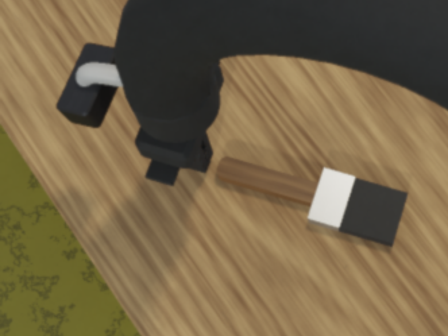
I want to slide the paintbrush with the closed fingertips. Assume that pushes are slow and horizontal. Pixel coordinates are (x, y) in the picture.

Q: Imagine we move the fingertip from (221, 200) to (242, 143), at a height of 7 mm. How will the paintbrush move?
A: It slides, and turns clockwise by about 25° (seen from above).
